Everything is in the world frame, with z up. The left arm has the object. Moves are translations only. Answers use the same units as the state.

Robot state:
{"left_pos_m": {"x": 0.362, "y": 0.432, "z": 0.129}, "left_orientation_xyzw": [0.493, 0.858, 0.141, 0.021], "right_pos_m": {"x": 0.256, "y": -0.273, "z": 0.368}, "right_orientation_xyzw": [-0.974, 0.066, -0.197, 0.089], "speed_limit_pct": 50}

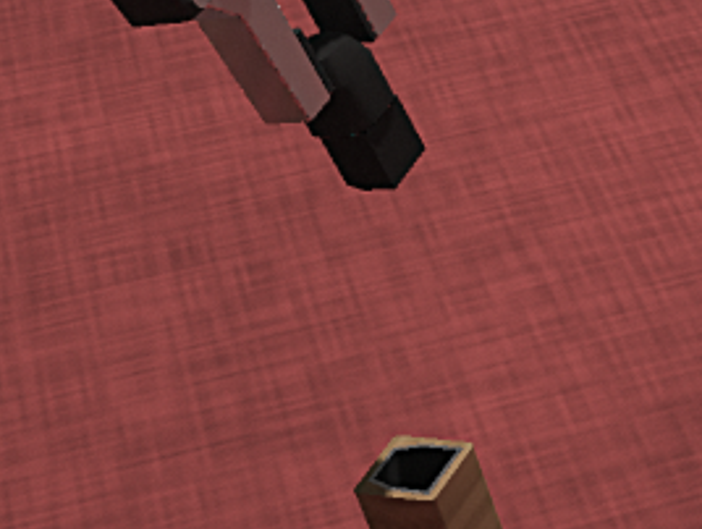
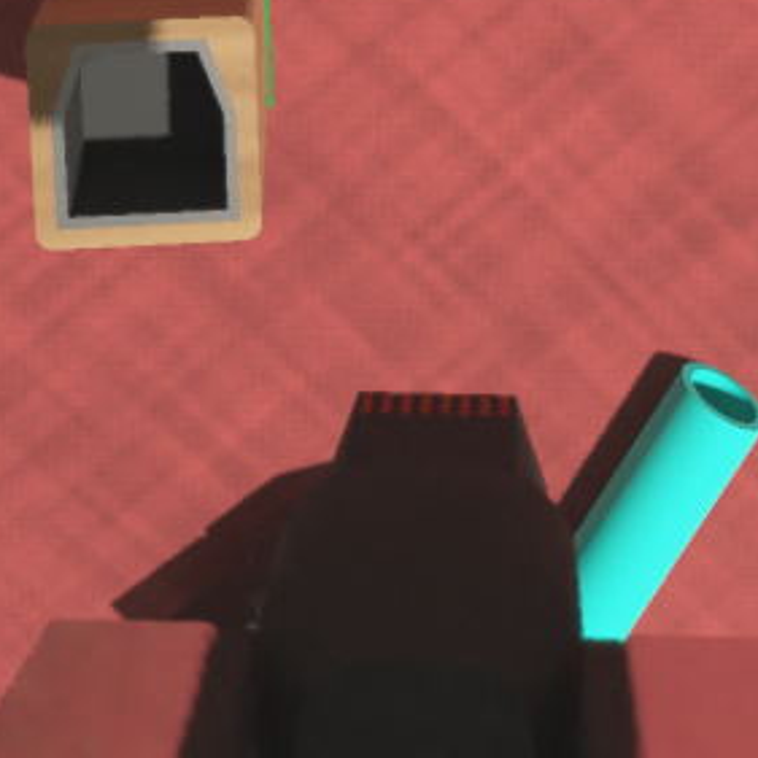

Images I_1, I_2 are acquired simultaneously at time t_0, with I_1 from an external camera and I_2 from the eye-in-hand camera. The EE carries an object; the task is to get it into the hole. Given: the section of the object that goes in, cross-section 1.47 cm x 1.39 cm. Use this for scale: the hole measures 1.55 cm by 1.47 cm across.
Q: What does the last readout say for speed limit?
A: 50%
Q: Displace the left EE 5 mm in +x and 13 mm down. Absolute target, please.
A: {"x": 0.367, "y": 0.432, "z": 0.116}
